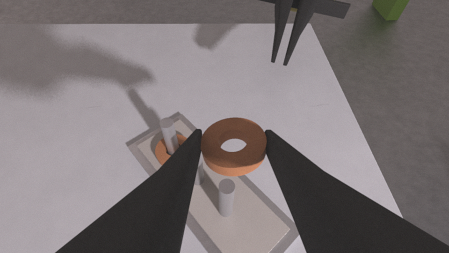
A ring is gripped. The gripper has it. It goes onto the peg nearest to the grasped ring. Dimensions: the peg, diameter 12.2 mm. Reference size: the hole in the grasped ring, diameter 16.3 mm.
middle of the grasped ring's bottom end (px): [234, 149]
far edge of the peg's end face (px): [227, 178]
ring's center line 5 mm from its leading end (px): [233, 143]
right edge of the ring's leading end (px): [266, 149]
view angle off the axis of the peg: 25°
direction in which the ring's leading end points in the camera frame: [0.11, 0.70, 0.71]
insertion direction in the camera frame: [-0.01, 0.62, 0.78]
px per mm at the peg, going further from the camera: 1.3
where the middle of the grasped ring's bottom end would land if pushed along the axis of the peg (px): [230, 184]
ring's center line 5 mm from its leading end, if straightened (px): [234, 144]
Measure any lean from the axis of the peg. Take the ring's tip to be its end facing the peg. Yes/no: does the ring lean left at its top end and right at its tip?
yes
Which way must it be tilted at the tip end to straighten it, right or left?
left
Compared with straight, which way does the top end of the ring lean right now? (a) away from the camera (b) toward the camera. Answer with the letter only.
a
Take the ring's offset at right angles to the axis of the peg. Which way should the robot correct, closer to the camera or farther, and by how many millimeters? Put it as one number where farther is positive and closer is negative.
-1 mm
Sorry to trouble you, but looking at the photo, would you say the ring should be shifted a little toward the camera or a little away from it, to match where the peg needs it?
toward
